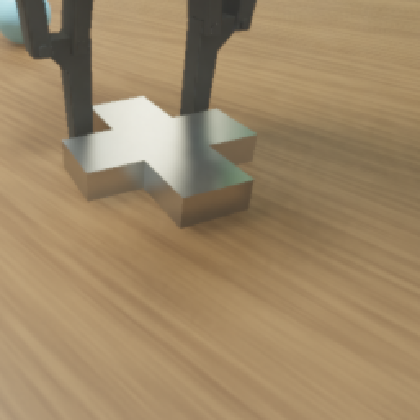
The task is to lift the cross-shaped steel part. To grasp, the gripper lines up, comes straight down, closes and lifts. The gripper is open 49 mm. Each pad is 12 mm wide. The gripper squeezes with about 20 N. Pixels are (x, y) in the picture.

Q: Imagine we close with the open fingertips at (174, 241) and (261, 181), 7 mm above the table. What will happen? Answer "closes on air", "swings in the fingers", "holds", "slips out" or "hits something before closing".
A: slips out
